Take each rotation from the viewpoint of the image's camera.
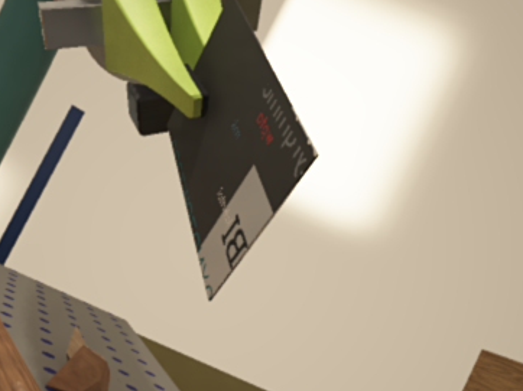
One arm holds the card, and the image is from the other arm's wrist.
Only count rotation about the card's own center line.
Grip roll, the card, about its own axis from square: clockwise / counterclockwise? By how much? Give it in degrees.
Clockwise, 21°
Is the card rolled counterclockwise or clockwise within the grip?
Clockwise
